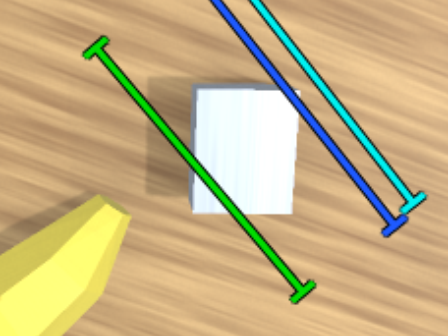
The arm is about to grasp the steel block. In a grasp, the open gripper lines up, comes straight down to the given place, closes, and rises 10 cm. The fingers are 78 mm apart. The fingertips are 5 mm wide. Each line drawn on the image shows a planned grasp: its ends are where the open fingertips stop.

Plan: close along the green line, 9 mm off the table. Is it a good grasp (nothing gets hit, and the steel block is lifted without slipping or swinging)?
No
